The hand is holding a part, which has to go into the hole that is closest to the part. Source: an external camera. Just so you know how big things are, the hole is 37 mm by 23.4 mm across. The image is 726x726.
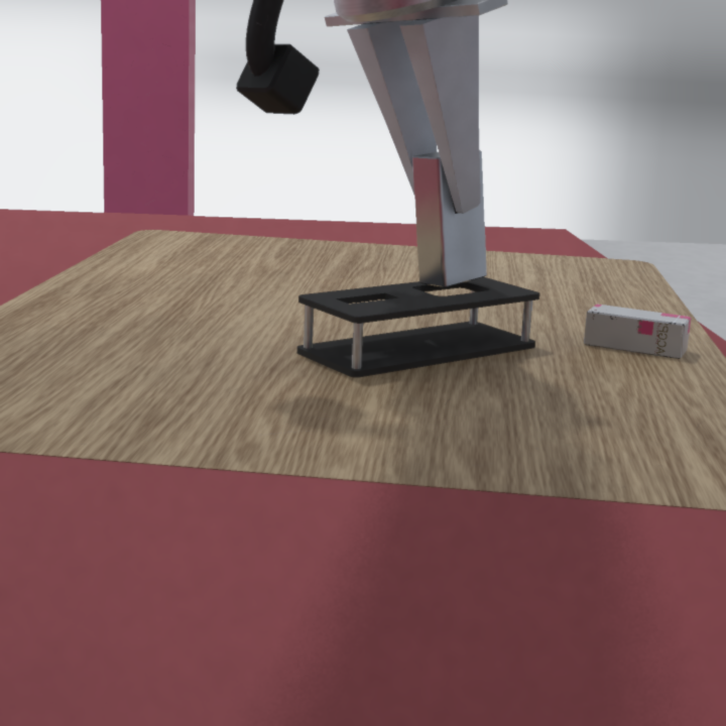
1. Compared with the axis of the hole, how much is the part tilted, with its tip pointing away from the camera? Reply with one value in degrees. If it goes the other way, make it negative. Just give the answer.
1
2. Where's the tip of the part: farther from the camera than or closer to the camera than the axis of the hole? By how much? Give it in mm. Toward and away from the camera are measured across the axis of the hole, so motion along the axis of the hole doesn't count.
Hard to tell from this view: somewhere between 1.0 mm closer and 11.0 mm farther. I'd look again from closer, or from another side.
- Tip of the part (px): (453, 279)
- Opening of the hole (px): (451, 288)
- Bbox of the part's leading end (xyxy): [419, 272, 486, 287]
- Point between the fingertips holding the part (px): (449, 207)
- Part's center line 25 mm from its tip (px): (451, 236)
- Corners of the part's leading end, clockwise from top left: (419, 283), (461, 272), (486, 276), (444, 287)
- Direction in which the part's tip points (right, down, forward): [0.07, 0.96, 0.28]
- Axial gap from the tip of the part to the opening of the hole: 3.6 mm
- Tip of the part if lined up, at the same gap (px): (451, 282)
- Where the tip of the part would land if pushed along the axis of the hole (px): (452, 285)
